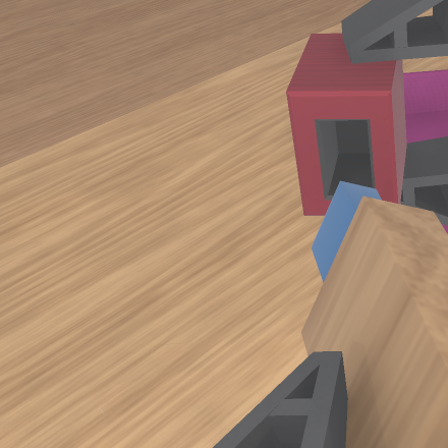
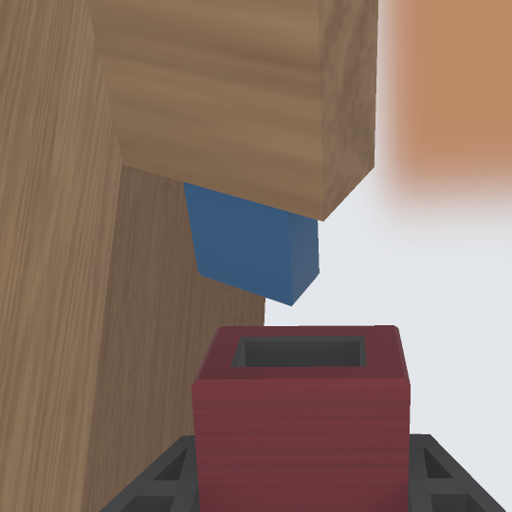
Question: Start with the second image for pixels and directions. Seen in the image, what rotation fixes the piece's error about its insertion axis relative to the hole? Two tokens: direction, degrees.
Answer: anticlockwise 27.2

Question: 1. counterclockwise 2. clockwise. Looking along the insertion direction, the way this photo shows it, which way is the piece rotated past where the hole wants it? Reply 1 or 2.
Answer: 2

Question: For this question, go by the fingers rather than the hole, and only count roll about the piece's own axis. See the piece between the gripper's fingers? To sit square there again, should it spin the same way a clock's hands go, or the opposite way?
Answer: It should spin the opposite way to a clock's hands, by 27.2°.

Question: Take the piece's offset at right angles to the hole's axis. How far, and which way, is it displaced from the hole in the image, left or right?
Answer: 6.8 mm left

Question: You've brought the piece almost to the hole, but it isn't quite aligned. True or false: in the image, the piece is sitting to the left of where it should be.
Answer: True

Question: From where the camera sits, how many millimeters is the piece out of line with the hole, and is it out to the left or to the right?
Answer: 6.8 mm, to the left

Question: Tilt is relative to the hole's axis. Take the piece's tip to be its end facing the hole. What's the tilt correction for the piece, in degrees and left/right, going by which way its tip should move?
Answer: 1.9° left

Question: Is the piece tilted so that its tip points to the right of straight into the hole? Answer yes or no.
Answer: yes

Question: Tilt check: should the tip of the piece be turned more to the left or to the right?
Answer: left

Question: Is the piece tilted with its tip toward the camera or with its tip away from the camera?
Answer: It's tilted 20.5° with its tip away from the camera.

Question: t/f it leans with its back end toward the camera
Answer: true
